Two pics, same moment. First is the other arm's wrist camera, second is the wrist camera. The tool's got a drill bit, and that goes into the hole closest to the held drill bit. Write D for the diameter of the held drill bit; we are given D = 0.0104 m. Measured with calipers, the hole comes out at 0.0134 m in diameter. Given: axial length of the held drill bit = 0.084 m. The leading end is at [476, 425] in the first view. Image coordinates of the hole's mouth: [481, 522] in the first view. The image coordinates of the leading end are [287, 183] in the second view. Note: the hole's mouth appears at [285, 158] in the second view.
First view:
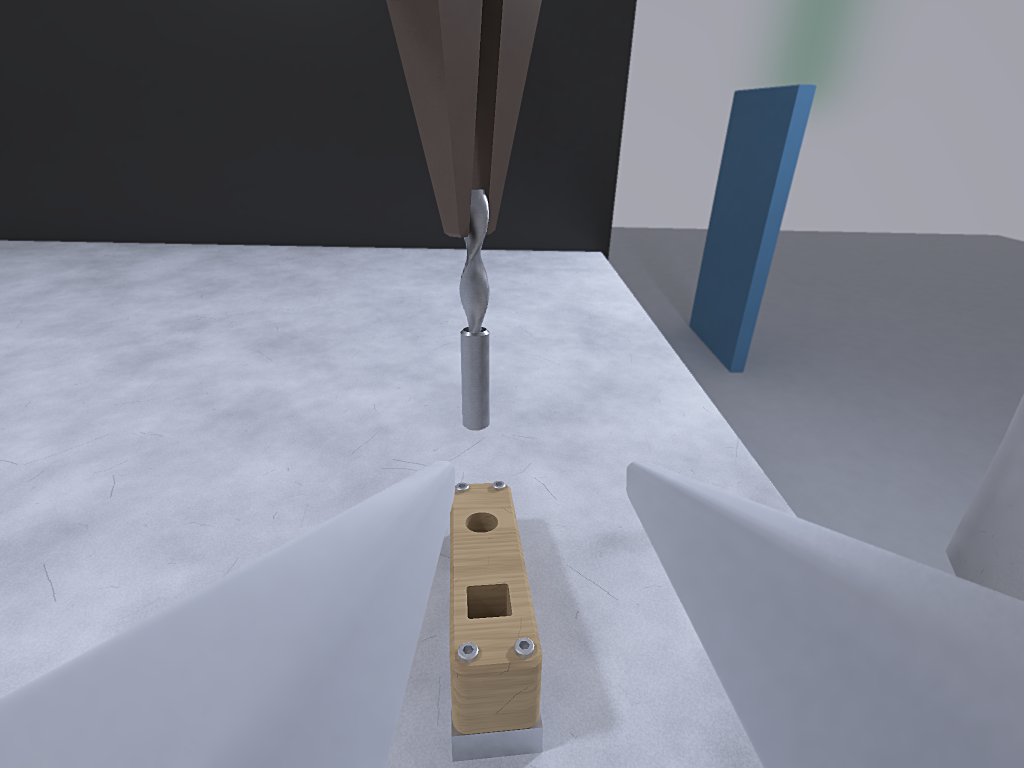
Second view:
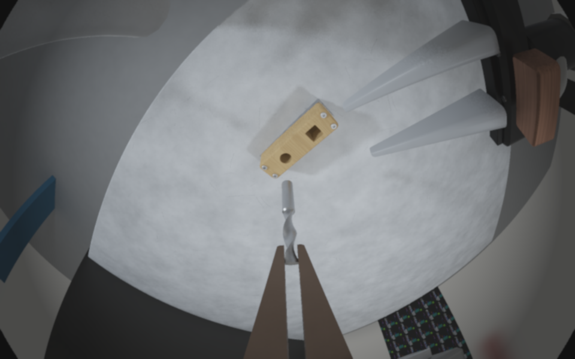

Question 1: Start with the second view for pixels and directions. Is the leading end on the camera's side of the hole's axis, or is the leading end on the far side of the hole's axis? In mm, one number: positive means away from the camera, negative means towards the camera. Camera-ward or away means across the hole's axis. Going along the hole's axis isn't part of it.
2.3
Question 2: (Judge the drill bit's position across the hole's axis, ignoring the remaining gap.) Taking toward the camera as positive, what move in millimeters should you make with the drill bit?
2.3 mm
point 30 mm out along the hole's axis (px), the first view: [481, 457]
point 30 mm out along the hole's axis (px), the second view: [286, 173]
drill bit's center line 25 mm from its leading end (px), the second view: [288, 201]
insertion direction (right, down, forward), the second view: [-0.04, -0.59, 0.80]
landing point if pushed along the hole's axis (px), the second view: [285, 160]
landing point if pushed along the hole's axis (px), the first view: [477, 520]
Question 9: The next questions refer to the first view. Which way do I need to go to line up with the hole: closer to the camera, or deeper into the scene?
Closer to the camera.
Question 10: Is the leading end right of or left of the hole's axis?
left
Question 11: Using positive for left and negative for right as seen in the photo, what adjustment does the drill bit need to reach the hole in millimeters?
-1.7 mm
